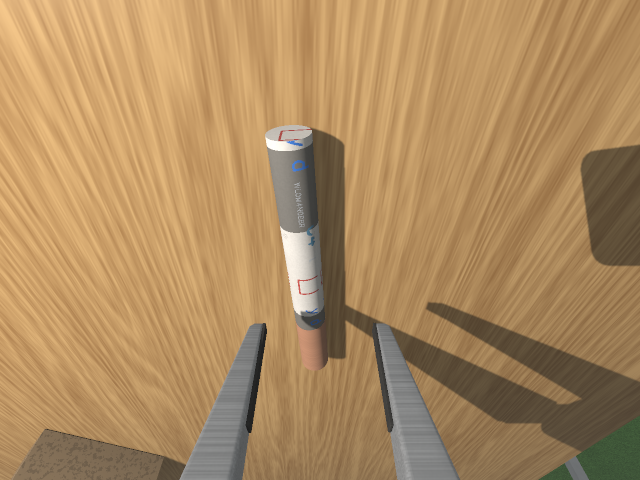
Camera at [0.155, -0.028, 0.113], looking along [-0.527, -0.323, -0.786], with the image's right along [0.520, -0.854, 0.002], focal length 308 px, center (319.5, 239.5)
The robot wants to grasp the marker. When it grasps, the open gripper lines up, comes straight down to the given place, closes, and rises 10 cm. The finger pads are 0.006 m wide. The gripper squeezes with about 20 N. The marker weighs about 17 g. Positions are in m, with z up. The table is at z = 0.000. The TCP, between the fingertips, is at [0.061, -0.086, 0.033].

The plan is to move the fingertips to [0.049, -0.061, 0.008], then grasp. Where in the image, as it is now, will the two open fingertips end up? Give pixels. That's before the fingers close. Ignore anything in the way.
[216, 279] and [309, 279]

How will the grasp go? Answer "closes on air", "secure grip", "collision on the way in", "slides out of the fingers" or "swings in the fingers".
collision on the way in

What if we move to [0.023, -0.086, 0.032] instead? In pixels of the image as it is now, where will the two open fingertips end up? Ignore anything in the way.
[233, 366] and [325, 366]

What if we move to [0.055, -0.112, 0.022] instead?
[312, 332] and [404, 332]

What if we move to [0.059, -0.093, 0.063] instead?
[272, 406] and [396, 405]
